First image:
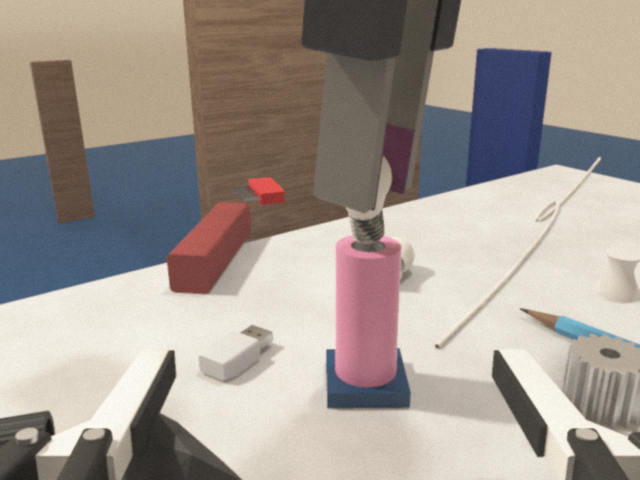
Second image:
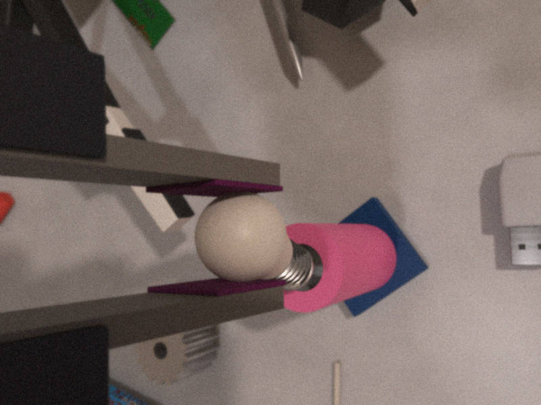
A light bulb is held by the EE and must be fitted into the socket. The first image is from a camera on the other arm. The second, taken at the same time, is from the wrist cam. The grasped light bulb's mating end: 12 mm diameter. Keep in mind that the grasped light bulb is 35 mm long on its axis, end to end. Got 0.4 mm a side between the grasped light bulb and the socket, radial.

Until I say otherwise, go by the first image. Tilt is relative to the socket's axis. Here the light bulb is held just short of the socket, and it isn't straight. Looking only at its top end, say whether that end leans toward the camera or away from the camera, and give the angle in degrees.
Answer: Toward the camera, 19.8°

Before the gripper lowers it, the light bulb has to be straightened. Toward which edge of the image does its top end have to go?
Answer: Right

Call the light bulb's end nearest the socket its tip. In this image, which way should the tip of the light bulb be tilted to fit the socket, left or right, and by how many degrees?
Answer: Left, 6.8 degrees

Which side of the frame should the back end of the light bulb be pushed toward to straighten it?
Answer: Right
